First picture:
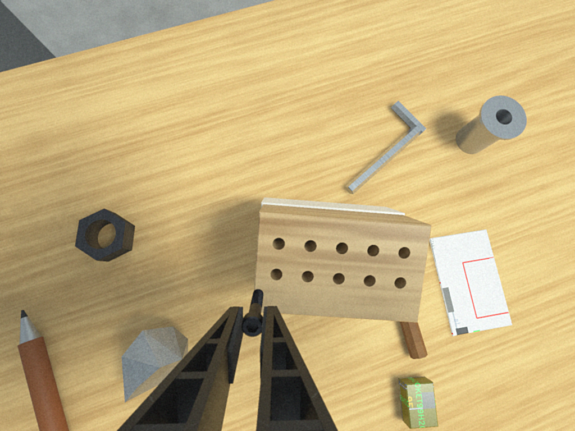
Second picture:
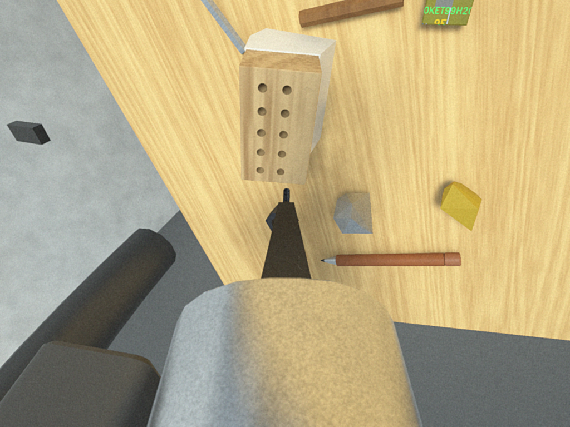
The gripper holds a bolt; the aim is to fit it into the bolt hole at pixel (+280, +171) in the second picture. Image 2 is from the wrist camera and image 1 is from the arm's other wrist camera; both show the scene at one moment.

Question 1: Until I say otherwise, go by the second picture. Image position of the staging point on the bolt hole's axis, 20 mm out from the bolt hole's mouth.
[279, 192]

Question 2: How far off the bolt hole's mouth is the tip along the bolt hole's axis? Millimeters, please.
9.9 mm

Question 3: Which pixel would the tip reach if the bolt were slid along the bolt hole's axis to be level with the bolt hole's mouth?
[287, 180]

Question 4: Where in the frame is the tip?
[286, 190]

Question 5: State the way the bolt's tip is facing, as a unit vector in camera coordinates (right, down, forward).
[0.02, -0.66, 0.75]

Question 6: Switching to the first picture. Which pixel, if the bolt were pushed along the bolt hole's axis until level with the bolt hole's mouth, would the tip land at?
[259, 284]

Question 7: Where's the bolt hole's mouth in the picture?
[276, 274]

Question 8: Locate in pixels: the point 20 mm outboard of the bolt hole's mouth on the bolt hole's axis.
[275, 294]

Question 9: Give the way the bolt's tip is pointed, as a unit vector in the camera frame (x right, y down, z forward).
[-0.03, -0.14, 0.99]

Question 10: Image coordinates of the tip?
[258, 293]

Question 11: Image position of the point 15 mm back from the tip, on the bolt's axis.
[255, 312]

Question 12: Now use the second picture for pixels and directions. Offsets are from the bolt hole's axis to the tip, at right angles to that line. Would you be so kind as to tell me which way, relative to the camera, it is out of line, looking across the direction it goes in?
Away from the camera

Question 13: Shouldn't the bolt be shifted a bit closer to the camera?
Yes

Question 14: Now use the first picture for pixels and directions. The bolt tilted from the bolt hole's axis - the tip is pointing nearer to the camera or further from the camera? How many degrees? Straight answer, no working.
0°
